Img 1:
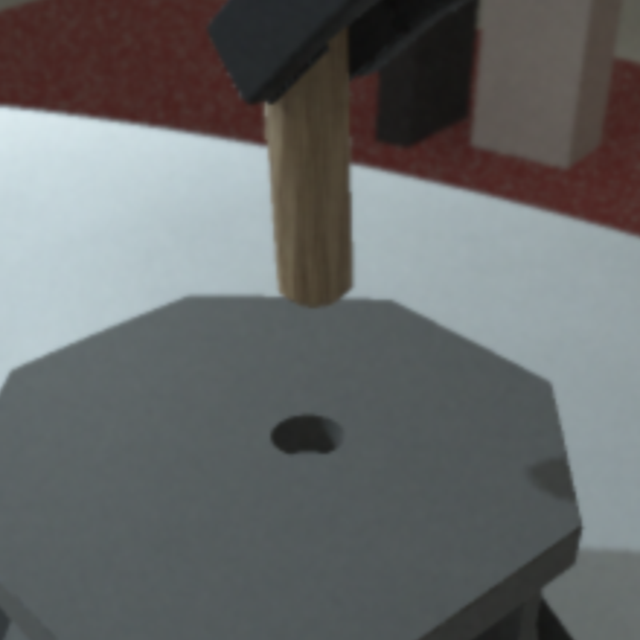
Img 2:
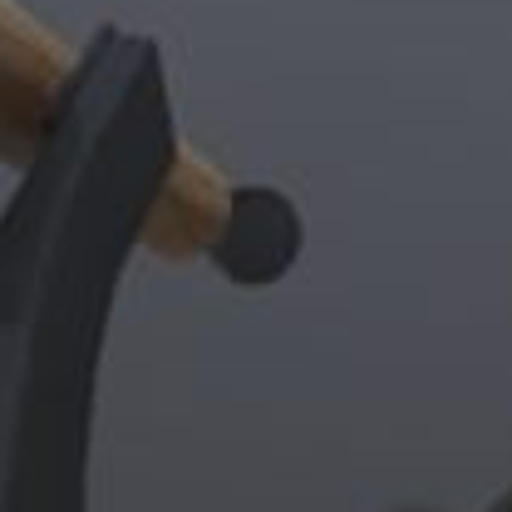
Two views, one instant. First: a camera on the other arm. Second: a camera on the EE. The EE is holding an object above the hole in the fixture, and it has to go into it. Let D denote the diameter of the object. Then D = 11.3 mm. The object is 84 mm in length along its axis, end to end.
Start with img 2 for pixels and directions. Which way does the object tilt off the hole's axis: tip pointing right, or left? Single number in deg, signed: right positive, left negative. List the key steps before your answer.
Tip at (186, 212)
30 mm back along its center line: (78, 137)
If it were straight, that would be at (92, 149)
The difference has a component of 15.4 px left
At about 10.23 px/mm, that's 15.4 / 10.23 = 1.5 mm
Its back end leans asin(1.5 / 30) = 3° that way, so its tip points right
Answer: 3
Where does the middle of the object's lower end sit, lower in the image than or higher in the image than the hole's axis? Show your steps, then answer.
Tip at (186, 212), hole at (252, 235)
Gap along the axis ≈ 26.6 mm
Pushed straight in, it lands at (249, 253)
Its miss has a component of 17.4 px down in the image
Scale that way ≈ 8.21 px/mm
Offset = 17.4 / 8.21 = 2.1 mm
Answer: lower
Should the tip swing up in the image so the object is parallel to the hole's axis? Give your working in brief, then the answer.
Tip at (186, 212)
30 mm back along its center line: (78, 137)
If it were straight, that would be at (92, 149)
The difference has a component of 11.1 px up in the image
At about 10.8 px/mm, that's 11.1 / 10.8 = 1.0 mm
Its back end leans asin(1.0 / 30) = 2° that way, so its tip points down in the image
Answer: yes
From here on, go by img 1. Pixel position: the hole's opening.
(307, 435)
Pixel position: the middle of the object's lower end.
(316, 296)
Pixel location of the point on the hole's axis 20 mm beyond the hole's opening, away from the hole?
(307, 329)
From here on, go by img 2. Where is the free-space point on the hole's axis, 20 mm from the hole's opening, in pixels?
(206, 204)
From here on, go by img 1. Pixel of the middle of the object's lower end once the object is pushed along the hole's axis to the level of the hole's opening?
(315, 441)
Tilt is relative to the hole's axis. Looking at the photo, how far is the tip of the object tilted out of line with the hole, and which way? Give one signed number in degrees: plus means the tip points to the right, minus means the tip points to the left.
3°
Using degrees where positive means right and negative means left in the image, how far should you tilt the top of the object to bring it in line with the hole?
3°
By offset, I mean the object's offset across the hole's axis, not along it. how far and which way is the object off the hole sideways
1.3 mm right
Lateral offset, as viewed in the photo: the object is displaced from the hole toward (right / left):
Right
